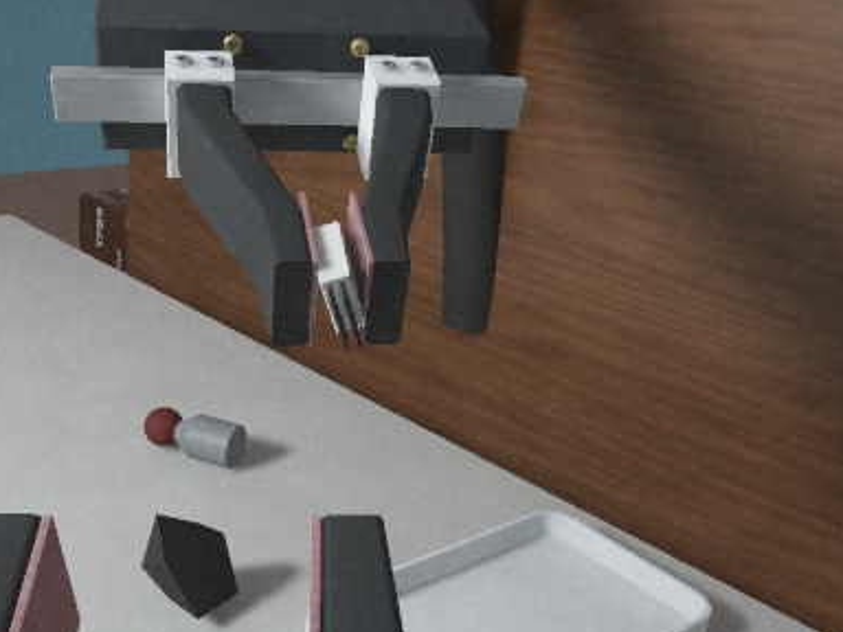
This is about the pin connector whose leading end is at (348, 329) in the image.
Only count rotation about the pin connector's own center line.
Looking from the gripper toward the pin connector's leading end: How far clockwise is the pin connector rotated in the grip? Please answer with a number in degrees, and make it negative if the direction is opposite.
19.4
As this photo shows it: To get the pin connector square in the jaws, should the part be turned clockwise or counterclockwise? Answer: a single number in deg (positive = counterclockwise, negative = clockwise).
-19.4
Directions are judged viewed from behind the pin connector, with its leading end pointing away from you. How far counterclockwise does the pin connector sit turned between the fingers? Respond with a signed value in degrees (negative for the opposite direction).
-19.4
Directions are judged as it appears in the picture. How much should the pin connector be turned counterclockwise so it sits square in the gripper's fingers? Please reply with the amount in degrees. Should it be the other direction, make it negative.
-19.4
